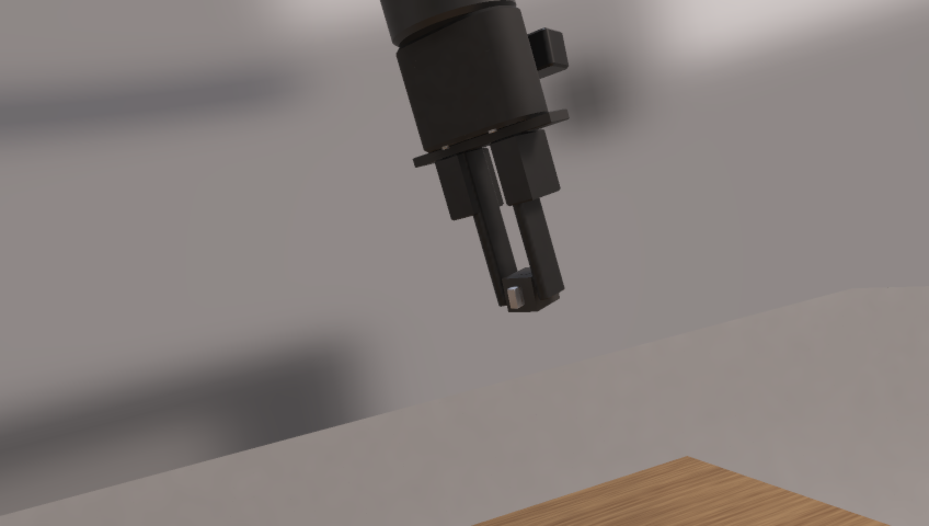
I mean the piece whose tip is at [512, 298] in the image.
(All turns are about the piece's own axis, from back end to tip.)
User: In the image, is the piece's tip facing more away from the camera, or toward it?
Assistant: Toward
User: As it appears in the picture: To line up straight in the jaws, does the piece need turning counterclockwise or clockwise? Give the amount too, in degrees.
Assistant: 6 degrees counterclockwise
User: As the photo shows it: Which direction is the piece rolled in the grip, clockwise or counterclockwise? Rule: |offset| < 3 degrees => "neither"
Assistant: Clockwise
